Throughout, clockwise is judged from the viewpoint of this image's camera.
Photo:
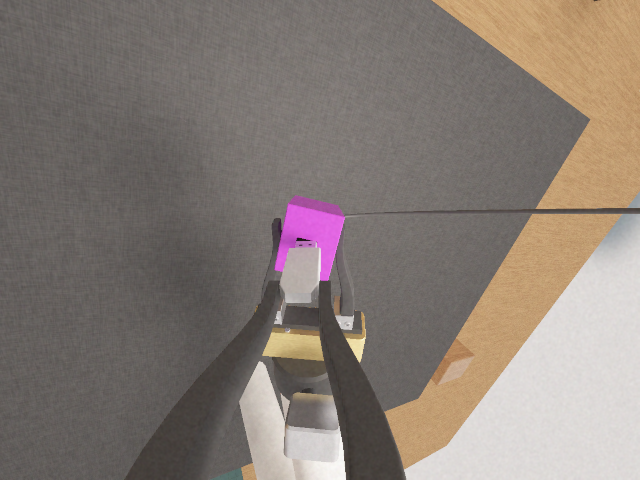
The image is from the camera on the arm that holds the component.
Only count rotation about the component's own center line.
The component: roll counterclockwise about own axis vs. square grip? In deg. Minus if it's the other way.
1
